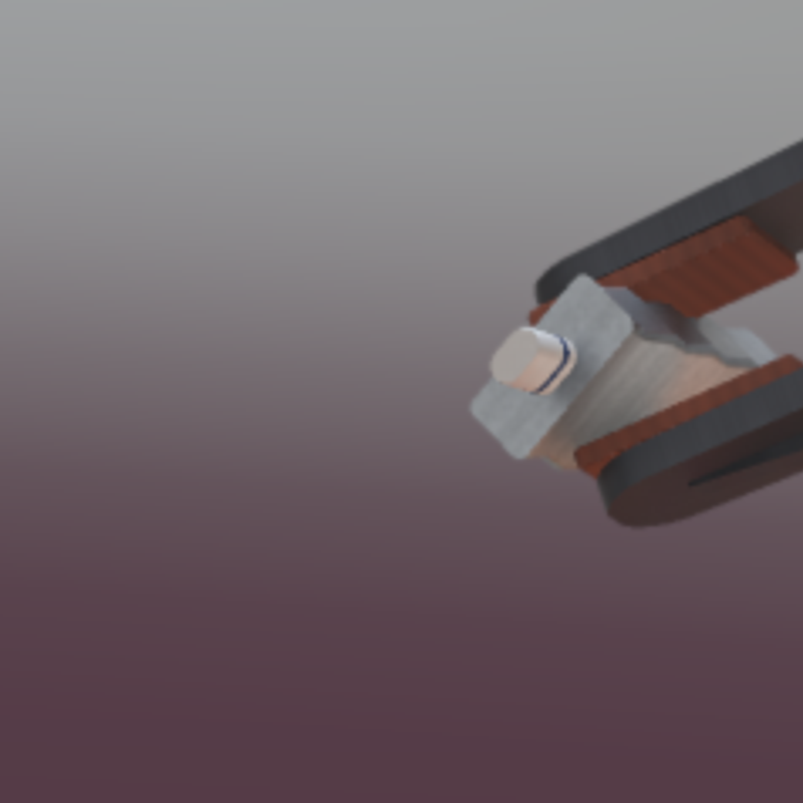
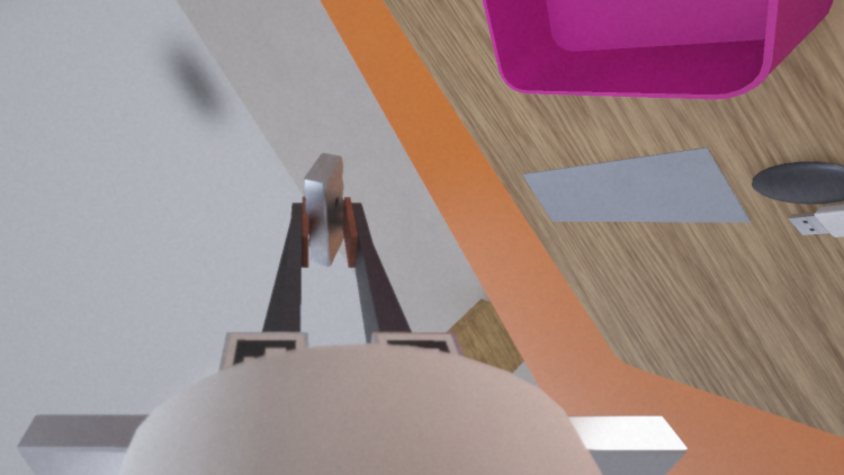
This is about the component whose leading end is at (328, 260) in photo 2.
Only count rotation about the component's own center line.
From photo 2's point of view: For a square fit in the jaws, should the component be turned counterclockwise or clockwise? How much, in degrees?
23° counterclockwise
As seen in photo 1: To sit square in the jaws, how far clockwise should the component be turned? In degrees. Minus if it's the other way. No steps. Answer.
23
